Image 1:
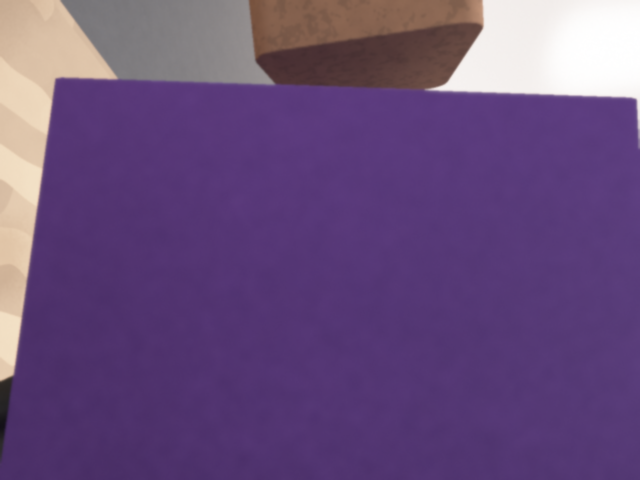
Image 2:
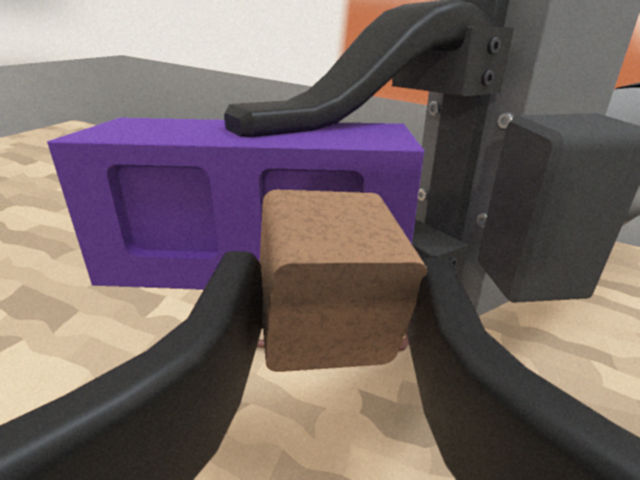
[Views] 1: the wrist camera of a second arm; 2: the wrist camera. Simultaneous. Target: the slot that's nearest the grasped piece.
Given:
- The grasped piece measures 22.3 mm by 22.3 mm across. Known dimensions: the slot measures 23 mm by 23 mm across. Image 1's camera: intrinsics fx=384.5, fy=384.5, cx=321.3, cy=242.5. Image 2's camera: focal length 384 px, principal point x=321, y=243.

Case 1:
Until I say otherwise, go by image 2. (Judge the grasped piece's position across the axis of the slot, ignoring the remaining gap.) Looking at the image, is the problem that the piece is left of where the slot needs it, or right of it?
It's right of it.
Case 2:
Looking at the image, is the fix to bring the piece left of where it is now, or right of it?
The fix is to bring it left.
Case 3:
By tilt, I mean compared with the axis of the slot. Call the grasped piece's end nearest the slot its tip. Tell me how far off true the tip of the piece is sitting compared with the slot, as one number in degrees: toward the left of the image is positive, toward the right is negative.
15°
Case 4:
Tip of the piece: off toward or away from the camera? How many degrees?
Toward, 6°
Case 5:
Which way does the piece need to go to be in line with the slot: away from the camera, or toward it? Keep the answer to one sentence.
It needs to go away from the camera.
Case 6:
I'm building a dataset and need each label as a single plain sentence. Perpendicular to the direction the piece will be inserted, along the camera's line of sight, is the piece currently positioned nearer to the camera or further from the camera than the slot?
It is positioned nearer to the camera.
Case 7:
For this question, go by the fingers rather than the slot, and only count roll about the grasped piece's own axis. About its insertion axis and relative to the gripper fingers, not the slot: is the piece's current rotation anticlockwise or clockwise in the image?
clockwise
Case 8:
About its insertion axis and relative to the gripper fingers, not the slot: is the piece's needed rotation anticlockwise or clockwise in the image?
anticlockwise
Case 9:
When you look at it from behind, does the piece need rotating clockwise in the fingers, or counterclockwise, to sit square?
counterclockwise
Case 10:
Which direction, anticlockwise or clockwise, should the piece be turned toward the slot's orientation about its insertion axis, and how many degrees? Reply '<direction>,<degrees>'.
anticlockwise,7
